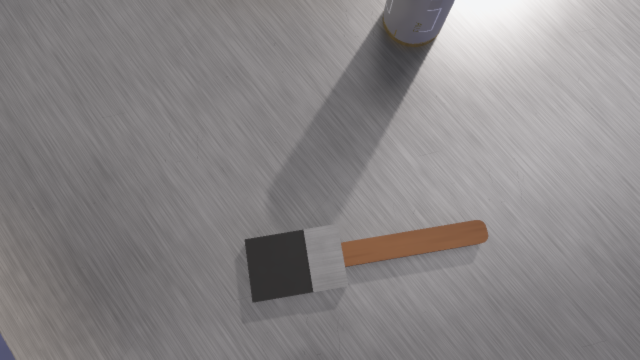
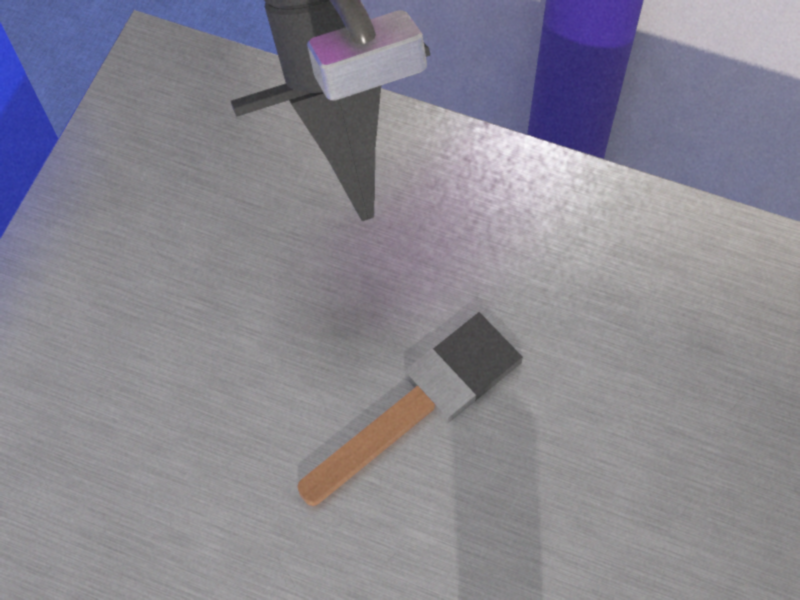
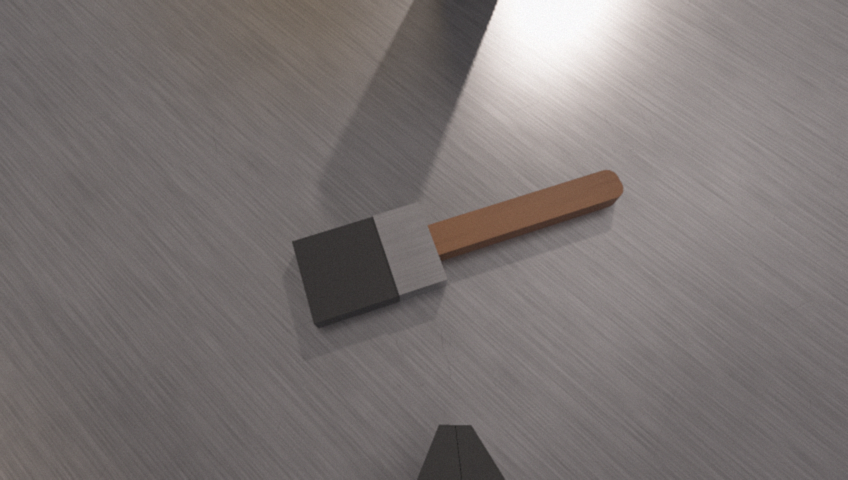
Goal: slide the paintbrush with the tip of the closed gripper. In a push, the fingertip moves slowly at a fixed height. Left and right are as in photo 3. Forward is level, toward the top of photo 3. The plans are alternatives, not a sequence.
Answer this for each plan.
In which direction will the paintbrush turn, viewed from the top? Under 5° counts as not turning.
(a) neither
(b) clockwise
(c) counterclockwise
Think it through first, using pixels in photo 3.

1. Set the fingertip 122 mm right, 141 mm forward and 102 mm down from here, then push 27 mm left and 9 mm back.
Center of mass: (434, 243)
Path: (648, 175) to (604, 189)
The line of the push goes through the center of mass.
That leaves almost no lever to turn it.
Answer: a

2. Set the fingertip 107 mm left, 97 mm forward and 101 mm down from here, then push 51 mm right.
Center of mass: (434, 243)
Path: (240, 244) to (334, 244)
Looking along the push, its line passes 1 mm right of the center of mass.
That leaves almost no lever to turn it.
Answer: a

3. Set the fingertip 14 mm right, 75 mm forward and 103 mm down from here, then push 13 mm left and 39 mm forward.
Center of mass: (434, 243)
Path: (464, 285) to (438, 218)
Looking along the push, its line passes 7 mm right of the center of mass.
Pushing on the right turns it counterclockwise.
Answer: c
